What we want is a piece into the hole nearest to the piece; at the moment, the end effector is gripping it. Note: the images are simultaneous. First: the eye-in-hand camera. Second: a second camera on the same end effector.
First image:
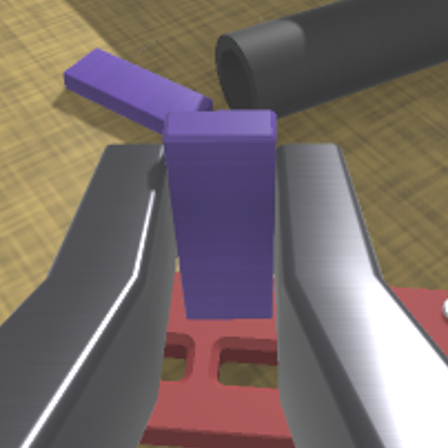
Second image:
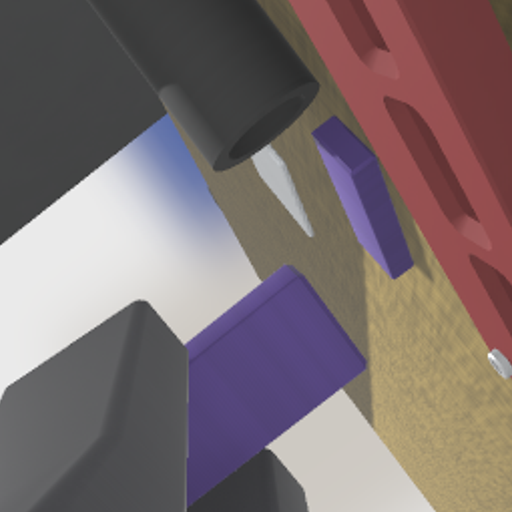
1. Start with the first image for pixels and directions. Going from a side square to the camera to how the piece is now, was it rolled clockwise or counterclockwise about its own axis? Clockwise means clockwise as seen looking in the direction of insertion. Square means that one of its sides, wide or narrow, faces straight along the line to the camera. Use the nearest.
Clockwise

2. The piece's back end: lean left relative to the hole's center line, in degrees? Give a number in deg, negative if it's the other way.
1.5

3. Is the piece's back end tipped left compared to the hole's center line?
Yes

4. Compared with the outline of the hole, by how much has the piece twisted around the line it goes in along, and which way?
Anticlockwise, 4.1°.

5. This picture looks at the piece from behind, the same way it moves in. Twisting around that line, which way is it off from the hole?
Counterclockwise.

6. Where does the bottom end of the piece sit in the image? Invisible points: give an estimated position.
[229, 306]

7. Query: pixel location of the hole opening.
[262, 364]

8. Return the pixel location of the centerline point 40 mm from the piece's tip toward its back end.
[221, 149]

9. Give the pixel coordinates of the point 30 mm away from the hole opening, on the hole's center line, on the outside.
[267, 274]

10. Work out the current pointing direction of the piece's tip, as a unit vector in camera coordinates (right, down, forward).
[0.01, 0.69, 0.72]

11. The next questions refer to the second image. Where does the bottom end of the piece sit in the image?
[330, 313]

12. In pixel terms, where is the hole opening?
[437, 174]

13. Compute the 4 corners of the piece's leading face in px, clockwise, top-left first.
[292, 265], [304, 276], [367, 361], [353, 347]

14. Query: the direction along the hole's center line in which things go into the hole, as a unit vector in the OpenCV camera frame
[0.80, -0.59, -0.11]

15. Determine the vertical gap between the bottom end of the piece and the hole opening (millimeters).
19.4 mm

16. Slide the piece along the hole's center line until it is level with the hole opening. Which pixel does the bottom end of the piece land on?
[460, 216]

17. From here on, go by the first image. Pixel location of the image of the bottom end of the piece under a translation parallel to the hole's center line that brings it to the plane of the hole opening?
[230, 361]

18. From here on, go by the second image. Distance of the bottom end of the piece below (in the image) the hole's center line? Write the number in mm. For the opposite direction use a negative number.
5.7

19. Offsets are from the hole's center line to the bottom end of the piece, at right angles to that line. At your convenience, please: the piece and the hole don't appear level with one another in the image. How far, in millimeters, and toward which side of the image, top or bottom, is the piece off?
Toward the bottom, 5.7 mm
